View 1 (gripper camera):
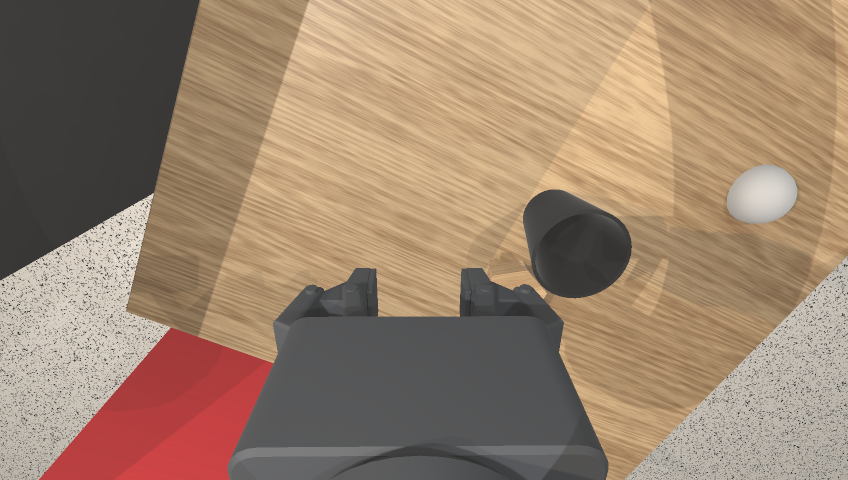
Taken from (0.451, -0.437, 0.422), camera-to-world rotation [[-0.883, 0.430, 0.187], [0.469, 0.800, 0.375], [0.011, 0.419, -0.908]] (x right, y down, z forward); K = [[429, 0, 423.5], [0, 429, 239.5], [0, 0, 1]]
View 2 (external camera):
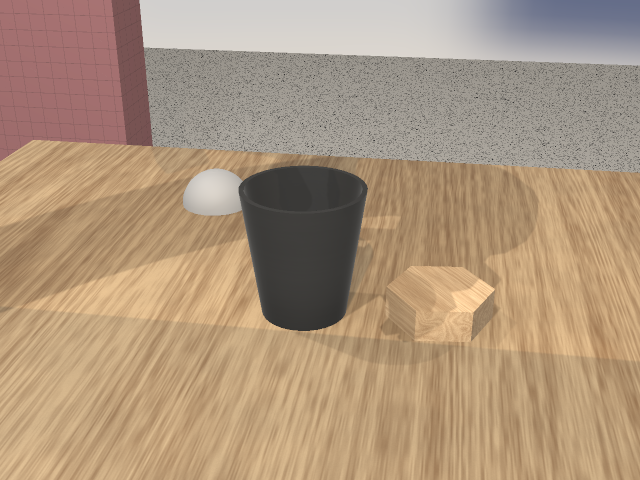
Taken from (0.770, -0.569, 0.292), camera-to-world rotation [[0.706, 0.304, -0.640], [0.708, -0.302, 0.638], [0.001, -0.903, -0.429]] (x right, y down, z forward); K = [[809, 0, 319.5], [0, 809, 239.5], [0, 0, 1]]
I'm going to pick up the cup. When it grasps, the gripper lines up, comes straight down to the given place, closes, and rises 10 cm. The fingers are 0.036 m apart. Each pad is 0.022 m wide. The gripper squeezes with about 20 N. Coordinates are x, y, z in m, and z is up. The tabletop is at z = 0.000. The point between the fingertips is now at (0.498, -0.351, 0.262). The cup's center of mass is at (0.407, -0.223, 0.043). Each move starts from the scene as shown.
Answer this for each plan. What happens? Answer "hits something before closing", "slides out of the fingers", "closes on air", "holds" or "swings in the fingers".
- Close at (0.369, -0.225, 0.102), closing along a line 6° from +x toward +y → closes on air
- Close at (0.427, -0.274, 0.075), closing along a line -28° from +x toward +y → hits something before closing
